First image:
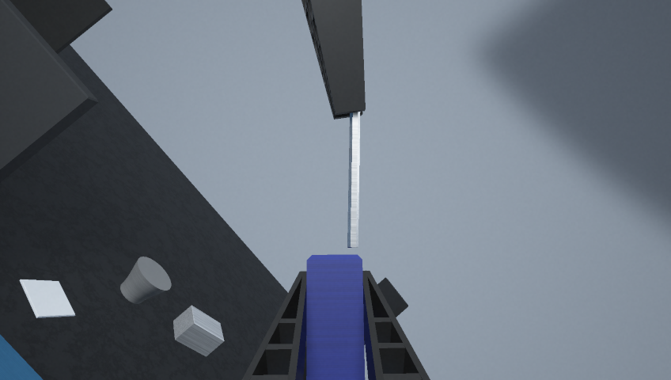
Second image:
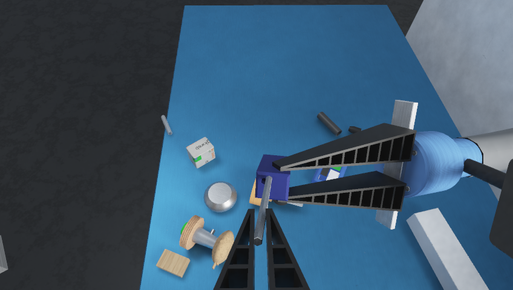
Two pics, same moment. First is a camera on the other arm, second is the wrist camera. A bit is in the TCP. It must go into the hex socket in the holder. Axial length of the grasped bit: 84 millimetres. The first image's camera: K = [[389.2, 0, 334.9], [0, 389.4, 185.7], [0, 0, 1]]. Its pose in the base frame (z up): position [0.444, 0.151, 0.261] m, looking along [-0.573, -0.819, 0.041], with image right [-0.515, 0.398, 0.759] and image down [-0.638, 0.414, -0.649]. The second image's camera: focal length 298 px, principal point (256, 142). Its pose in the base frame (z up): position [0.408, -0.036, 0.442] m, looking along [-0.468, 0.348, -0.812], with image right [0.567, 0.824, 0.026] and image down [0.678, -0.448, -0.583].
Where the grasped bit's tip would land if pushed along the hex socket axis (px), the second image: (269, 177)
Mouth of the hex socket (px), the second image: (264, 181)
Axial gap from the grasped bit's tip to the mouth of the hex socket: 2.8 mm
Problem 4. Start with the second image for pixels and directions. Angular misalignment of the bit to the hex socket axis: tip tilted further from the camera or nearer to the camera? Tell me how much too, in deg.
Further, 2°
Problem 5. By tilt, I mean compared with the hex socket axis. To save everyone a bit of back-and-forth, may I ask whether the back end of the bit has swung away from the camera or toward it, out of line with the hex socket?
Toward
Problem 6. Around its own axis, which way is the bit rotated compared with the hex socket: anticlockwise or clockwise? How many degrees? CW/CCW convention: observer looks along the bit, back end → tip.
Hard to tell from this view: somewhere between 3° clockwise and 34° anticlockwise. I'd look again from closer, or from another side.
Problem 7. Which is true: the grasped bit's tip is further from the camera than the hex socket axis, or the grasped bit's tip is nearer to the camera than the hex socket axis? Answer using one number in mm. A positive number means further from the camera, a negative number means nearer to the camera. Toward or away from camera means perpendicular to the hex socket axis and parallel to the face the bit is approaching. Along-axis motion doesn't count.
-4.3
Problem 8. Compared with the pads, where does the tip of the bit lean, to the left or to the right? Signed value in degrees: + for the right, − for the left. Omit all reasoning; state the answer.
6
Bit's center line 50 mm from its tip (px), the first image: (354, 130)
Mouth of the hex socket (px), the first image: (343, 254)
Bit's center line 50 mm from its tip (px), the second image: (263, 208)
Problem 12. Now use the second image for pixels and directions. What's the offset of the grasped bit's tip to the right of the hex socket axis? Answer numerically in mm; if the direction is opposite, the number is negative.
2.8
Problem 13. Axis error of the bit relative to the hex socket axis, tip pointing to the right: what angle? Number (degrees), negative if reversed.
-2
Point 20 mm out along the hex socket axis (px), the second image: (260, 192)
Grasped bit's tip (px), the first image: (352, 247)
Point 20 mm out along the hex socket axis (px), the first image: (343, 207)
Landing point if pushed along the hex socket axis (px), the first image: (352, 254)
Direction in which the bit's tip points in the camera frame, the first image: [-0.02, 0.99, -0.14]
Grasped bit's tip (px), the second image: (269, 178)
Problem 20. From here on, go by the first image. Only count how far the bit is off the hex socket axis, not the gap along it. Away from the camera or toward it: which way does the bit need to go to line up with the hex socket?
away
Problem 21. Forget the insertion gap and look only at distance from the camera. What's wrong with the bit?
Too close to the camera.
